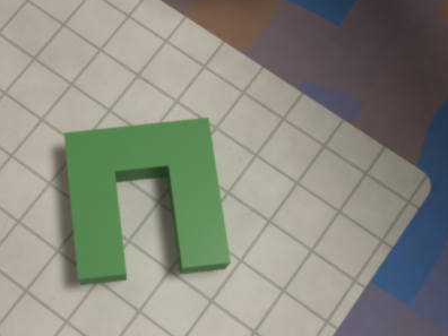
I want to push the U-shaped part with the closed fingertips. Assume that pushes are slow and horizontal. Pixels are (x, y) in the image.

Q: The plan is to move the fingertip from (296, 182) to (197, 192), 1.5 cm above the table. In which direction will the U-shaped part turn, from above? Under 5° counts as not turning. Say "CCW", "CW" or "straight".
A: straight
